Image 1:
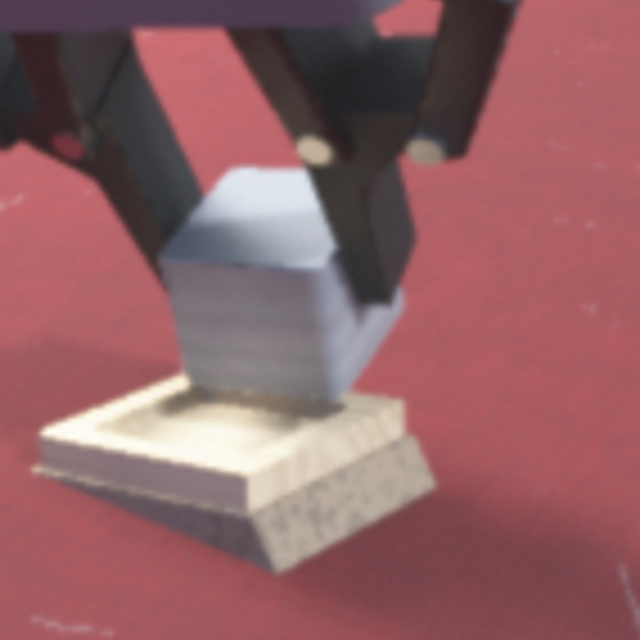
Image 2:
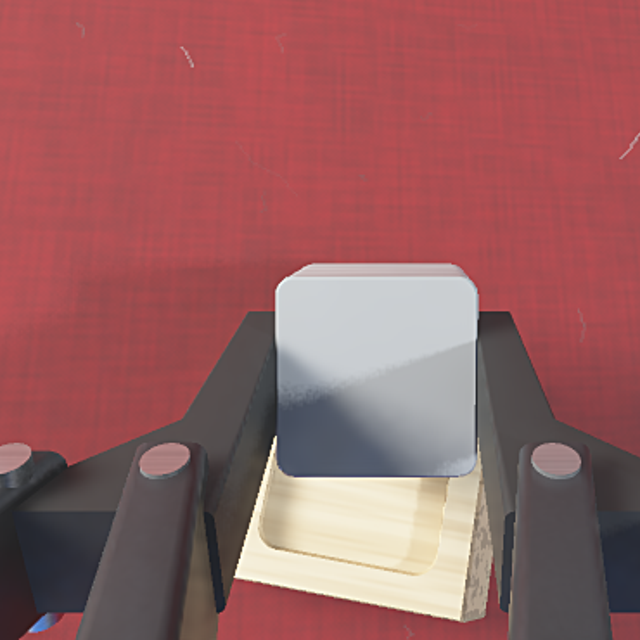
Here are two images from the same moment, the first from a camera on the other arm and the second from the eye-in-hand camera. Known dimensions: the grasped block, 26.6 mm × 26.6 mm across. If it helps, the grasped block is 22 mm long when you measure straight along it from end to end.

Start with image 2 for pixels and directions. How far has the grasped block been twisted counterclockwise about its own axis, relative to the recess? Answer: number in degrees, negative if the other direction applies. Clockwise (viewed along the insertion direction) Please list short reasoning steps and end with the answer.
Across its leading end, its midline runs from [299, 346] to [464, 346]
Matched to the recess, that would run from [301, 331] to [463, 360]
So it's rolled about 10° counterclockwise
Final answer: +10

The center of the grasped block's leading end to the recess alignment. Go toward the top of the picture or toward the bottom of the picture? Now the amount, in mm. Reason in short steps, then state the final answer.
Leading end at [382, 346], recess at [361, 466]
Gap along the axis ≈ 6.3 mm
Pushed straight in, it lands at [383, 351]
Its miss has a component of 115.7 px toward the top of the picture
Scale that way ≈ 6.21 px/mm
Offset = 115.7 / 6.21 = 18.6 mm
Final answer: down, 18.6 mm

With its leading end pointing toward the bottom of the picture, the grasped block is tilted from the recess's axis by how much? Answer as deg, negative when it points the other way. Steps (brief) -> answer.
Leading end at [382, 346]
20 mm back along its center line: [377, 374]
If it were straight, that would be at [376, 325]
The difference has a component of 47.8 px toward the bottom of the picture
At about 7.48 px/mm, that's 47.8 / 7.48 = 6.4 mm
Its tail end leans asin(6.4 / 20) = 19° that way, so its leading end points toward the top of the picture
Final answer: -19
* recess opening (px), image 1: [220, 416]
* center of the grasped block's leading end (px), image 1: [295, 344]
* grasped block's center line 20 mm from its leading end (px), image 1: [275, 226]
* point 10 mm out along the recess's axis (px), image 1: [218, 349]
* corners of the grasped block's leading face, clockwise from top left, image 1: [253, 291], [409, 303], [341, 402], [181, 386]
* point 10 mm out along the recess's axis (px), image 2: [356, 468]
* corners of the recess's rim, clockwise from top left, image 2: [293, 362], [462, 392], [434, 580], [253, 545]
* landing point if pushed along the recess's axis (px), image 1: [296, 384]

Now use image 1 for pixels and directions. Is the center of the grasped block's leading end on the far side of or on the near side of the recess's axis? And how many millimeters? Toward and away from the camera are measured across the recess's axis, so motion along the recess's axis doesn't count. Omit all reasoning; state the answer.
far side, 15.1 mm

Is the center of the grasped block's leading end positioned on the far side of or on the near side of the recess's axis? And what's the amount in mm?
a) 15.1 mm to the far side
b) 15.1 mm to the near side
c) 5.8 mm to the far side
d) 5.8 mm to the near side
a

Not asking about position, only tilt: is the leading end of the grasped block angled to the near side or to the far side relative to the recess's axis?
far side
